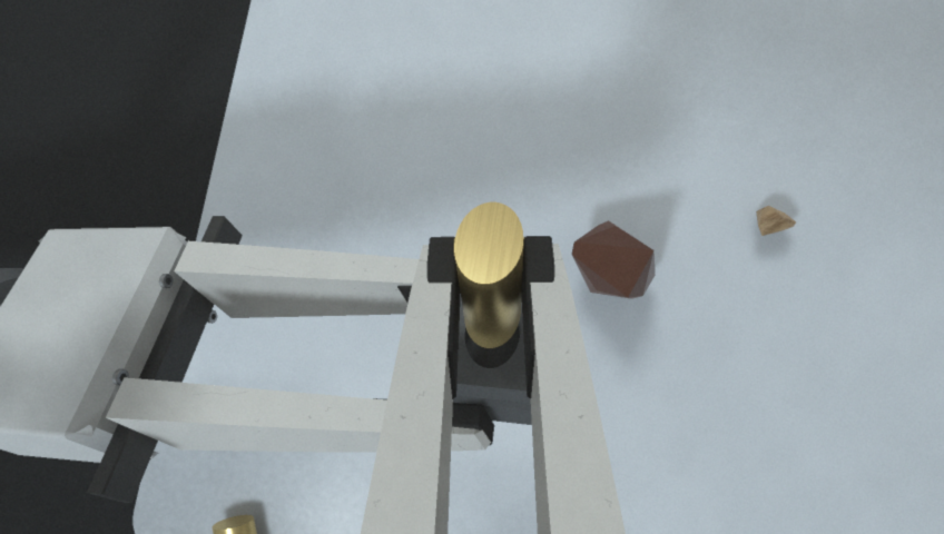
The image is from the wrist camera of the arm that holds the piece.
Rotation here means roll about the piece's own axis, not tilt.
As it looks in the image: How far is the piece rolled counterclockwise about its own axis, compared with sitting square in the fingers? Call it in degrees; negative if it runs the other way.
-8.1

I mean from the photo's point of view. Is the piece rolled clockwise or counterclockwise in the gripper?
Clockwise
